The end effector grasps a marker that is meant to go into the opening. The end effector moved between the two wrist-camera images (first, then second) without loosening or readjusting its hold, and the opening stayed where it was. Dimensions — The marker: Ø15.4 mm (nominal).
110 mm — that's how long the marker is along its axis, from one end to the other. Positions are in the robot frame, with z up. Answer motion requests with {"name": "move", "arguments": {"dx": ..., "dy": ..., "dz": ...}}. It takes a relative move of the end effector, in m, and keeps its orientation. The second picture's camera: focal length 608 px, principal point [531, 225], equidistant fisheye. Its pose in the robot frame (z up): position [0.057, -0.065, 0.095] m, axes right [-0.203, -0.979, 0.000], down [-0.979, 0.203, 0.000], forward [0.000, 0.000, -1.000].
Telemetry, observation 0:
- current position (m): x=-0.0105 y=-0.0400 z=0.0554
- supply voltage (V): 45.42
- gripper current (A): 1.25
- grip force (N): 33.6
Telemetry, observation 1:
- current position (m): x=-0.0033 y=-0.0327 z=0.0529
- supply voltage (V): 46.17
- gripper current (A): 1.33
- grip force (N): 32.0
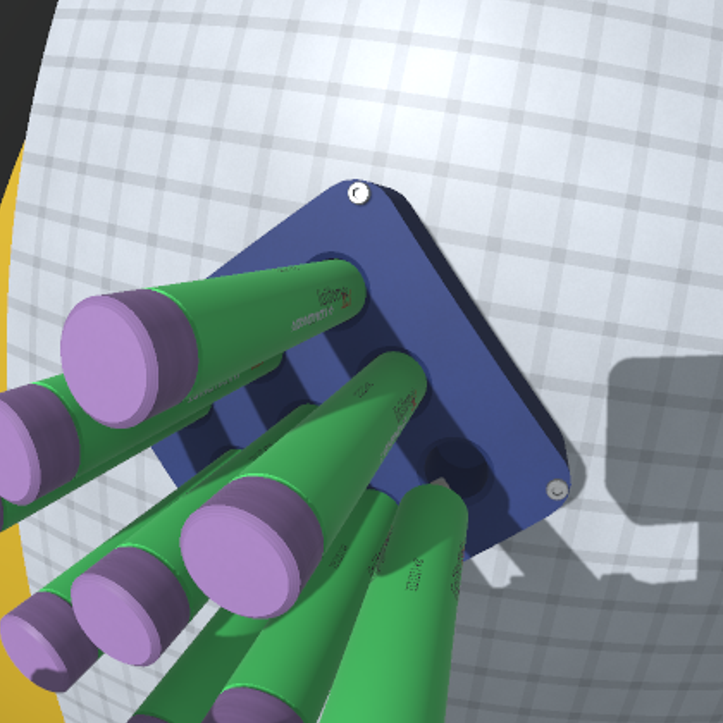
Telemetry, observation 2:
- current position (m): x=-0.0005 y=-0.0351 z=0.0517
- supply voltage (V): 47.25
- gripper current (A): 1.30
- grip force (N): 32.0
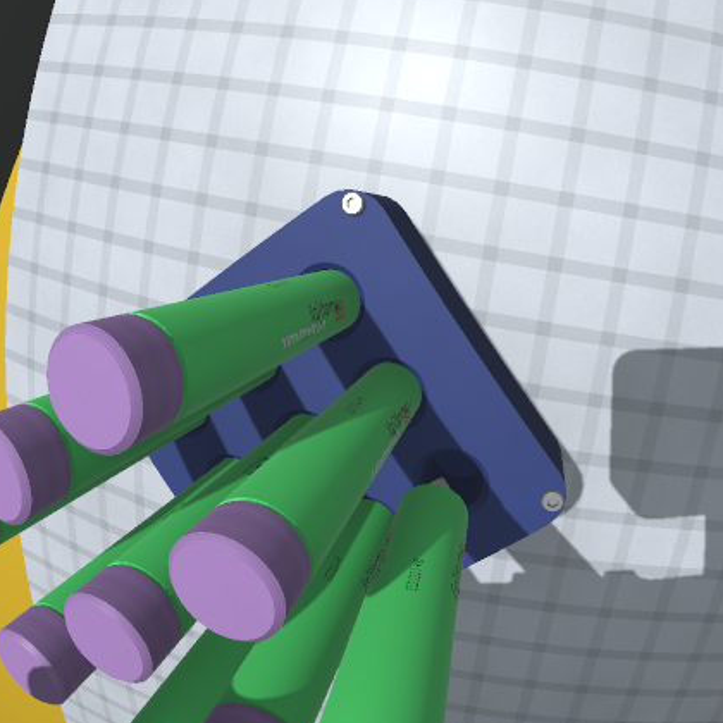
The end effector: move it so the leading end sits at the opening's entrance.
{"name": "move", "arguments": {"dx": -0.0015, "dy": -0.0020, "dz": -0.0002}}
